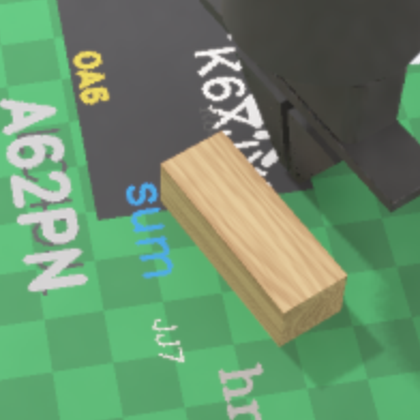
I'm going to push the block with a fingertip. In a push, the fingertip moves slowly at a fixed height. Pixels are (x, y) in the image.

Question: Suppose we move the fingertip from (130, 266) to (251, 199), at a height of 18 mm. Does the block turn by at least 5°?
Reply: Yes.
